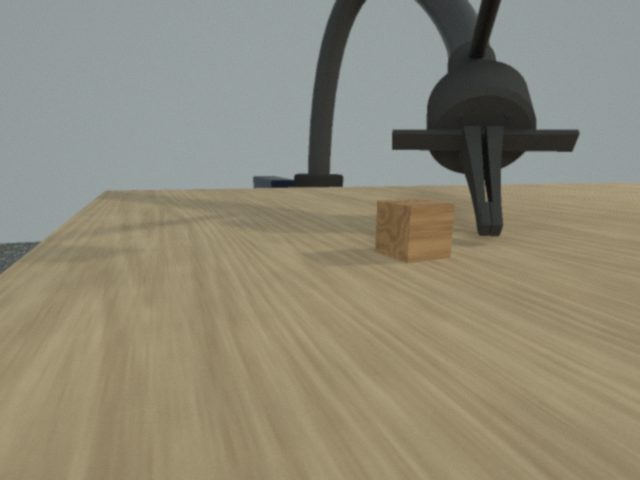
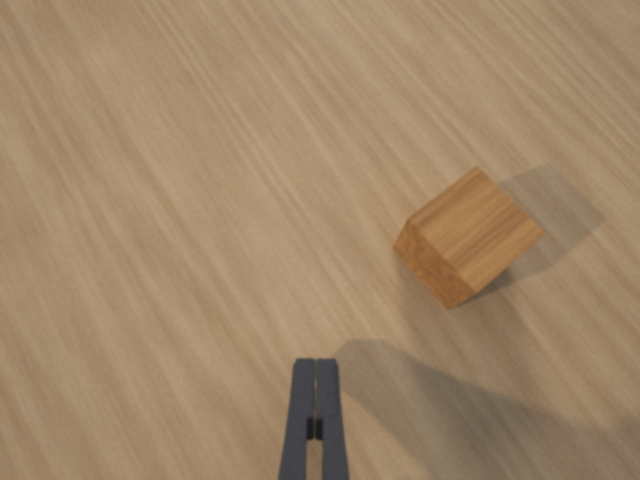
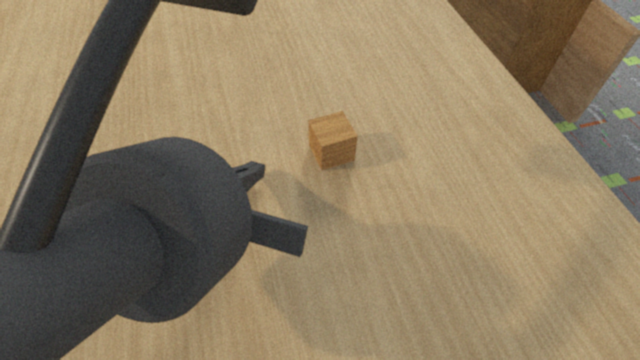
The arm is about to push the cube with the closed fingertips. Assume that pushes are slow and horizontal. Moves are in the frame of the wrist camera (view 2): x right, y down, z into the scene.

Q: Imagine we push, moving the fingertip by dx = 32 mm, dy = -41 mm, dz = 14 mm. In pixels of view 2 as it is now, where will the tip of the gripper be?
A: [408, 240]

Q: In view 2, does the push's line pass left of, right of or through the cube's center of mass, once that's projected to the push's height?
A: Left of it

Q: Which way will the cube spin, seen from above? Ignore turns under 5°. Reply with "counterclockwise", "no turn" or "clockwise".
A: clockwise
